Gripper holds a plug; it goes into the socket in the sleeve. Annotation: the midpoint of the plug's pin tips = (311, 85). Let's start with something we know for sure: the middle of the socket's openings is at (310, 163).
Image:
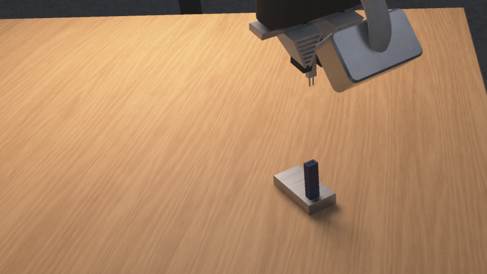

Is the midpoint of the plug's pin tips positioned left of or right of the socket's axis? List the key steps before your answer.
Bottom at (311, 85), socket at (310, 163)
Gap along the axis ≈ 77.2 mm
Pushed straight in, it lands at (315, 162)
Its miss has a component of 4.5 px right
Scale that way ≈ 1.11 px/mm
Offset = 4.5 / 1.11 = 4.1 mm
=> Right
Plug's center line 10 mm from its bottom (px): (311, 74)
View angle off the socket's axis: 56 deg
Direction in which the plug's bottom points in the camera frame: [0.09, 0.85, 0.52]
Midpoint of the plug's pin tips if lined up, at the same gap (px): (306, 86)
